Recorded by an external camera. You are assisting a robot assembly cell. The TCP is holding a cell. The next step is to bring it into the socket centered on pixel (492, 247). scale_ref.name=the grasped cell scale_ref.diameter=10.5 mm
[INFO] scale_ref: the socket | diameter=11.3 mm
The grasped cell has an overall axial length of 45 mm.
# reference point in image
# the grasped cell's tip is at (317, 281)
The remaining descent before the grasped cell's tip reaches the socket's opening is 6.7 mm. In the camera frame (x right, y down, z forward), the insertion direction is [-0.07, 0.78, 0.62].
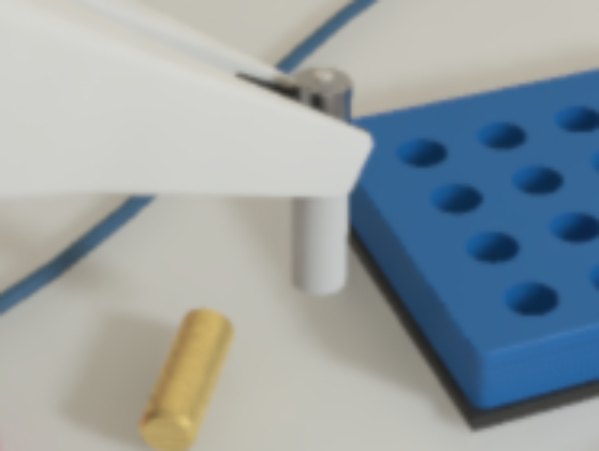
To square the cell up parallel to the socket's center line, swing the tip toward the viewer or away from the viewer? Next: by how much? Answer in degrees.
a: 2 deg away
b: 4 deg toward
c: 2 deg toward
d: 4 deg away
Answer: d

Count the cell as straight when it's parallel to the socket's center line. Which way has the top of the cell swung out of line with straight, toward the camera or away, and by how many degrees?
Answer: Away from the camera, 4°

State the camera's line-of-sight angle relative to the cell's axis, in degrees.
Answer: 57

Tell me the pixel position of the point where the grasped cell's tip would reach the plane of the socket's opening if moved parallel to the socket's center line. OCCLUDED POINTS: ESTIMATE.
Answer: (319, 308)

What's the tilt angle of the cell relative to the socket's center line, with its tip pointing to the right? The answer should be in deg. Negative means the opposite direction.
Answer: -3

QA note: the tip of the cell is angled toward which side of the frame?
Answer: Left

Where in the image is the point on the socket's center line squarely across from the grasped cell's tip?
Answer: (493, 220)

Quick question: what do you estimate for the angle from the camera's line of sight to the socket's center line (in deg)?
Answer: 54

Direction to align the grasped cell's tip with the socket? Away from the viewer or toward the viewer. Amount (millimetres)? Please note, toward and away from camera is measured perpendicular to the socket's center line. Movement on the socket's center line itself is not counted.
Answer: 20.5 mm away

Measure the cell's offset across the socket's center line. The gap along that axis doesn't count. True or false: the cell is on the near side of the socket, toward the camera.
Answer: True

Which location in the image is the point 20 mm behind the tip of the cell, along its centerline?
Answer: (320, 192)

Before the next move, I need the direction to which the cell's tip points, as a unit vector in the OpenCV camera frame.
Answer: [-0.12, 0.82, 0.56]
